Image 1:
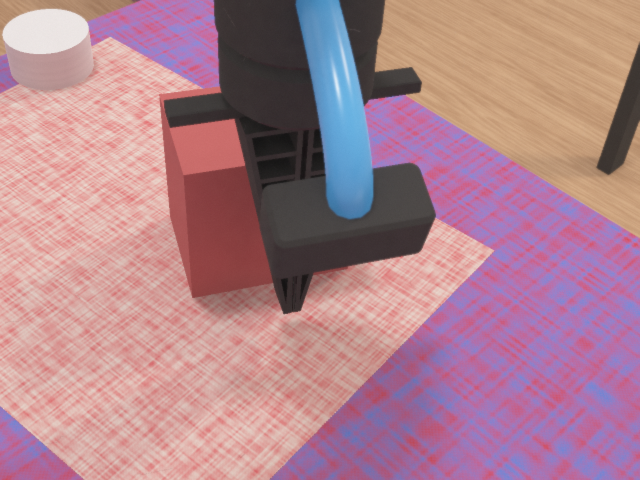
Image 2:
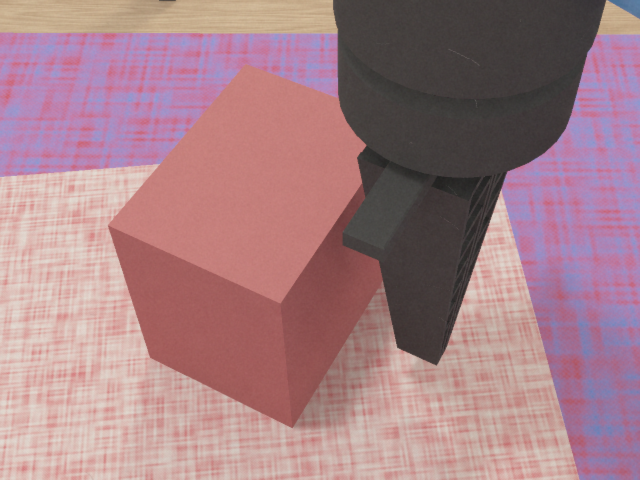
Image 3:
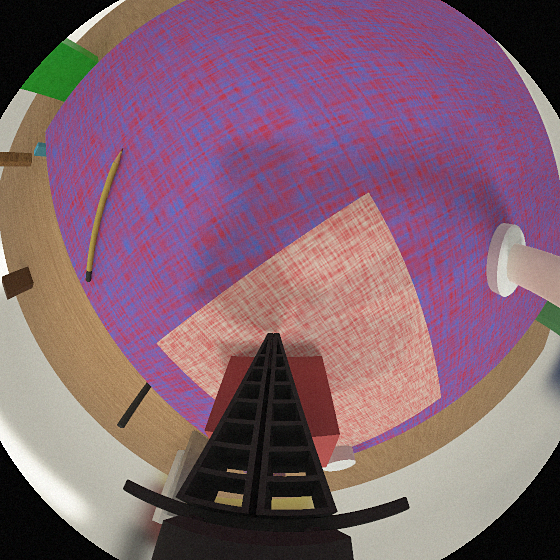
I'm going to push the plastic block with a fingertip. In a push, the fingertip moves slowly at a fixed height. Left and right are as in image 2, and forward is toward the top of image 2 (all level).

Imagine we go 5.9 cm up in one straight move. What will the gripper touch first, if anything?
Nothing
